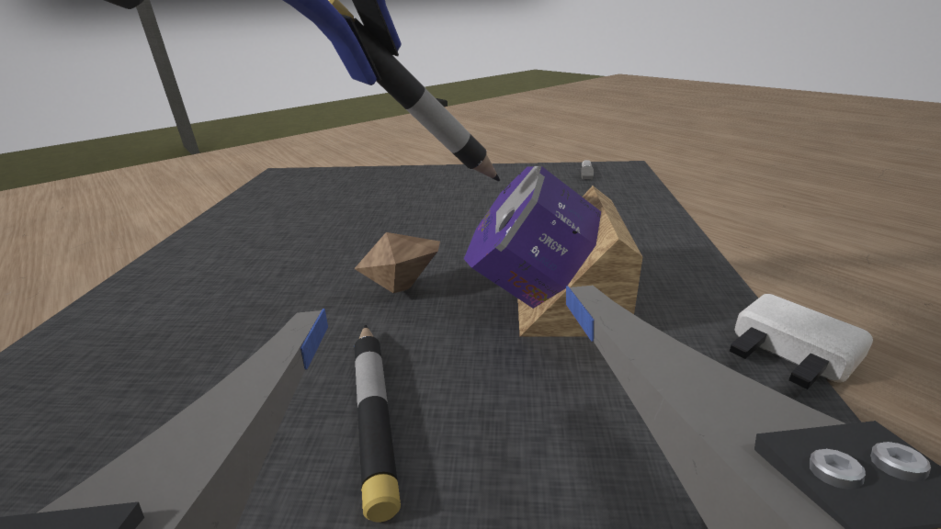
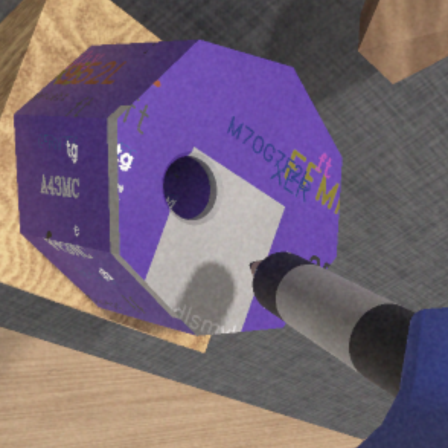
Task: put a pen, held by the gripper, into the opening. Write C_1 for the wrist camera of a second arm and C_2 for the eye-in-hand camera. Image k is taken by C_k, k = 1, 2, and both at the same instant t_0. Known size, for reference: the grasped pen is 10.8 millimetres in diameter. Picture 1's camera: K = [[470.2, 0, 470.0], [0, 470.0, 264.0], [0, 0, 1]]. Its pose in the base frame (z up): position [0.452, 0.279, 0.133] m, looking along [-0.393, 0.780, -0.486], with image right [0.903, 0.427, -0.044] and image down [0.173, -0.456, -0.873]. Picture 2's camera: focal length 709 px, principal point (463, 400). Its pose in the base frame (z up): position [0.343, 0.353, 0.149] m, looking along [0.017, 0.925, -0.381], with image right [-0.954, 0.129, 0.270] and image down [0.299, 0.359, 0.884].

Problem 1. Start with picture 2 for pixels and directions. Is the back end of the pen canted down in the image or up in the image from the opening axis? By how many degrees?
Down, 6°
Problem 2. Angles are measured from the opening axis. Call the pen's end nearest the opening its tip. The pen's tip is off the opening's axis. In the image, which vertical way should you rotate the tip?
Down
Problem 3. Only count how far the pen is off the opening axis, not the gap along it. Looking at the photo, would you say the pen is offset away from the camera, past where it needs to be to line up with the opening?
Yes
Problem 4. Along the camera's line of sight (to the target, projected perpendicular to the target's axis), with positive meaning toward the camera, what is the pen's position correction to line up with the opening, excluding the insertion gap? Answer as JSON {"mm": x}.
{"mm": 6}
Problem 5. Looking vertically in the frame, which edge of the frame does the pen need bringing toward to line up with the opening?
The top edge
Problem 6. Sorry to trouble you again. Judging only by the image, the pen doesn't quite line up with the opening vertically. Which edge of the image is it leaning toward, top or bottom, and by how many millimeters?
Bottom, 12 mm
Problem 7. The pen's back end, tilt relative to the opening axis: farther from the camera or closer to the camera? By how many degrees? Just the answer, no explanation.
Closer, 20°
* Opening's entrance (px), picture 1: (505, 219)
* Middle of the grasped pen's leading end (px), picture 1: (499, 180)
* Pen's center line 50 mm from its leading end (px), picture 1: (417, 101)
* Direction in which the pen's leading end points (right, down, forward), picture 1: [0.65, 0.50, 0.57]
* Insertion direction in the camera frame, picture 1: [0.81, 0.54, 0.25]
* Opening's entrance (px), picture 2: (193, 189)
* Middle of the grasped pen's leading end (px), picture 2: (252, 265)
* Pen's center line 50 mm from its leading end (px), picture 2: (379, 339)
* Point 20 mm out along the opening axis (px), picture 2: (265, 197)
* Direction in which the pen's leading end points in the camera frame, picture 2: [-0.57, -0.35, 0.74]
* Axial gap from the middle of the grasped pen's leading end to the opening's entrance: 11 mm
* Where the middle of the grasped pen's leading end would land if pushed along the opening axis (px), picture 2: (214, 257)
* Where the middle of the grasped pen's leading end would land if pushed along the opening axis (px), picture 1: (519, 195)
